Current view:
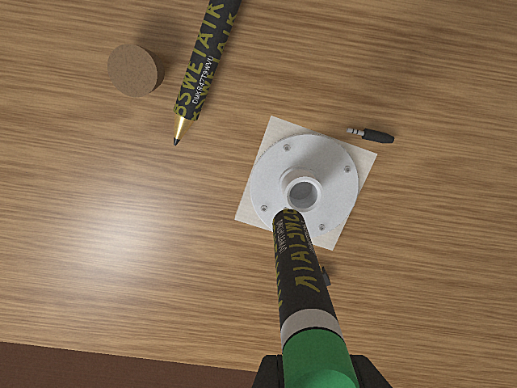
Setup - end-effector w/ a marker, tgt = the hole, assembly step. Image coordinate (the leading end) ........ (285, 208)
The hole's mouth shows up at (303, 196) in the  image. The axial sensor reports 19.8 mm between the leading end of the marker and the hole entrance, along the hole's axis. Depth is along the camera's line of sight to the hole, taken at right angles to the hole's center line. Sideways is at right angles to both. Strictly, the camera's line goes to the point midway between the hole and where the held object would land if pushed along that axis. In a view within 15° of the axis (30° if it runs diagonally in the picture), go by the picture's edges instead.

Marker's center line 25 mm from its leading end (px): (288, 223)
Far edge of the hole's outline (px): (308, 208)
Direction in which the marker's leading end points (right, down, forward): [0.01, -0.31, 0.95]
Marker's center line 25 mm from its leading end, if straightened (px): (289, 223)
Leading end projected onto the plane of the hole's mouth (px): (282, 199)
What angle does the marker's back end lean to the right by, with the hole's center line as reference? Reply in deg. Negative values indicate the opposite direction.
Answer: -2
